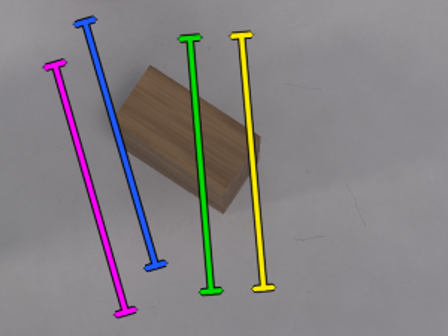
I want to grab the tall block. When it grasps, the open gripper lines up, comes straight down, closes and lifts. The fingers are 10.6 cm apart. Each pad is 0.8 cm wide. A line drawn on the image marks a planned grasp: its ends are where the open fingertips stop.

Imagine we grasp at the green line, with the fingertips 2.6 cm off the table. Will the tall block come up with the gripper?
Yes
